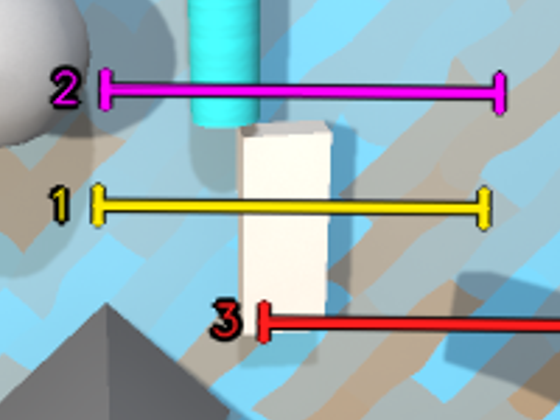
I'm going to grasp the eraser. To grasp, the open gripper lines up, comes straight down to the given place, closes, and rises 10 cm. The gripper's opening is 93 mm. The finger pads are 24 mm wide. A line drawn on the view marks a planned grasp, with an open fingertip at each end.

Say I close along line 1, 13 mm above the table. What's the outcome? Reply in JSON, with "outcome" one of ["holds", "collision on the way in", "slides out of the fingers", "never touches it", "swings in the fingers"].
{"outcome": "never touches it"}
